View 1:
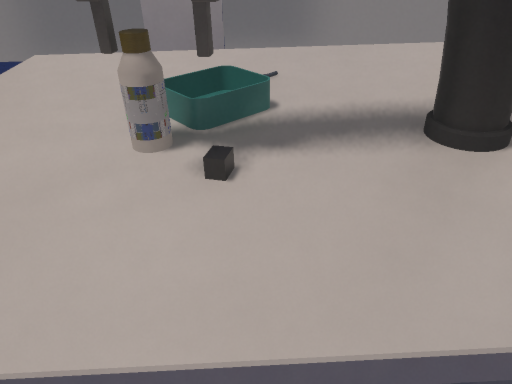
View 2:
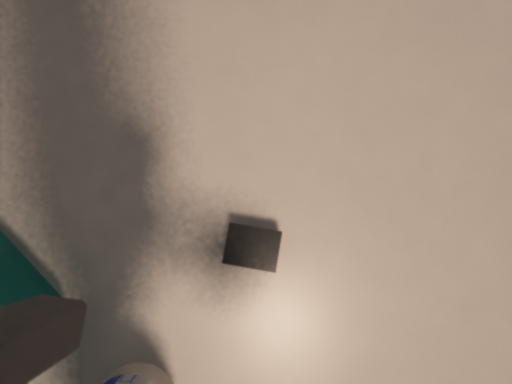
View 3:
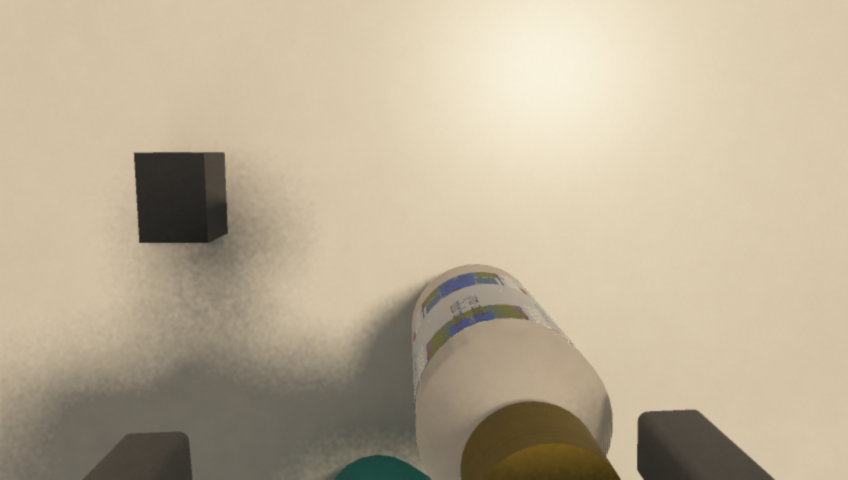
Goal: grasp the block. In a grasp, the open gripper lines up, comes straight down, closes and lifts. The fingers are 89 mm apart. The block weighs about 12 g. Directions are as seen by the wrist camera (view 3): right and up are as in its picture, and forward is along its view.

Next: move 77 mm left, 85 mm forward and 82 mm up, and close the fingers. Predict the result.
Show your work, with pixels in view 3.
Open fingertips: (53, 124) and (322, 115)
Their height above the table: 4 mm
Way in: clear.
Between the pads: nothing. They close 3 mm to the side of it.
Answer: The fingers miss it, and close on air.

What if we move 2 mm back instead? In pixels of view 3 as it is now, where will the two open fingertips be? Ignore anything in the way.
(189, 464) and (638, 444)
